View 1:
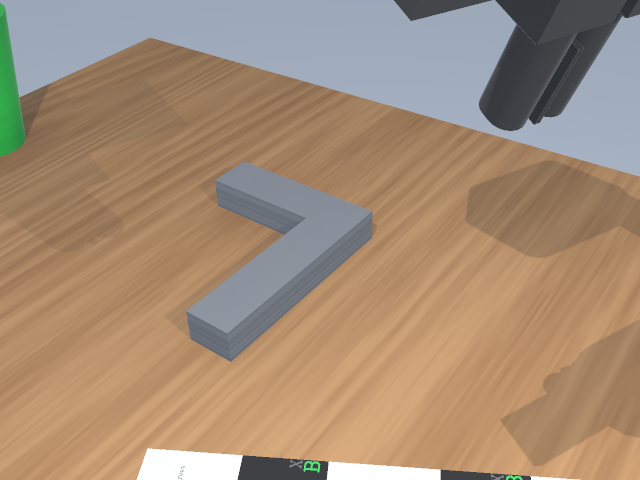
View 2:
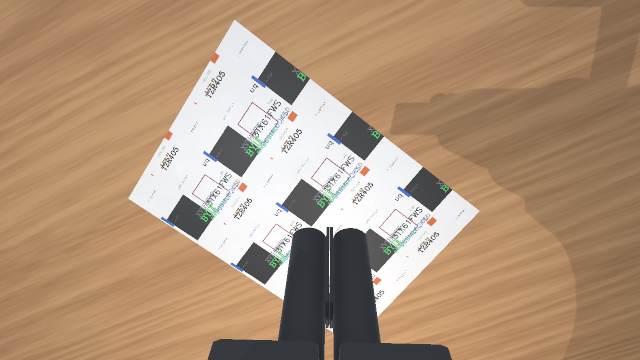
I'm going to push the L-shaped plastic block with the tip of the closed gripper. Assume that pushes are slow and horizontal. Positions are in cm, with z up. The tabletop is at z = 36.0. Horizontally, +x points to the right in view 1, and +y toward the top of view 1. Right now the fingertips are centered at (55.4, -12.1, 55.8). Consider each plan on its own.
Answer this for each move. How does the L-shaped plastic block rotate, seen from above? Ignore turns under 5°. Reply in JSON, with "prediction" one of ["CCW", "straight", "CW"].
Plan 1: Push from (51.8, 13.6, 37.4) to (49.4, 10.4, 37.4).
{"prediction": "straight"}
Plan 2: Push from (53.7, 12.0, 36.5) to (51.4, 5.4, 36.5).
{"prediction": "CW"}
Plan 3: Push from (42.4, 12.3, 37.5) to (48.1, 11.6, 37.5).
{"prediction": "CW"}
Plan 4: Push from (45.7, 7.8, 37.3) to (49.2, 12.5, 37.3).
{"prediction": "CW"}
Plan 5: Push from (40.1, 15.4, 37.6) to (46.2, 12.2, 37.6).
{"prediction": "CW"}
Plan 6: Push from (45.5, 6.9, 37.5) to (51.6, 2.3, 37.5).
{"prediction": "CCW"}
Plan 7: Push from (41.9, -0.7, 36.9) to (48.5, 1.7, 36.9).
{"prediction": "CCW"}
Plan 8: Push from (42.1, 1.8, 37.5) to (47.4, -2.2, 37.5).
{"prediction": "CCW"}
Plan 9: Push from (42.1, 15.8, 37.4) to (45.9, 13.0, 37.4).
{"prediction": "CW"}
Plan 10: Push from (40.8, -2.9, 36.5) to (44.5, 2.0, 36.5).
{"prediction": "straight"}
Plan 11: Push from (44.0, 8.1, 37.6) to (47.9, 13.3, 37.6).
{"prediction": "CW"}
